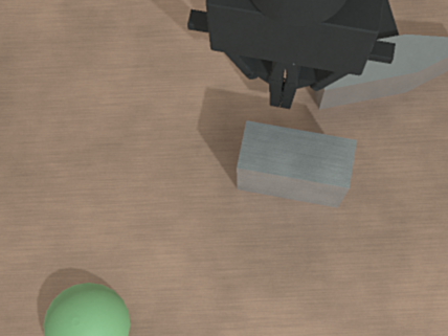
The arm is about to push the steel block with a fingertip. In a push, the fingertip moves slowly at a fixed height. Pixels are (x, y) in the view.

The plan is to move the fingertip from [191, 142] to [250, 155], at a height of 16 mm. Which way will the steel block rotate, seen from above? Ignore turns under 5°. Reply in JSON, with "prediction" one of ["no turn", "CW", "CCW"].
{"prediction": "no turn"}
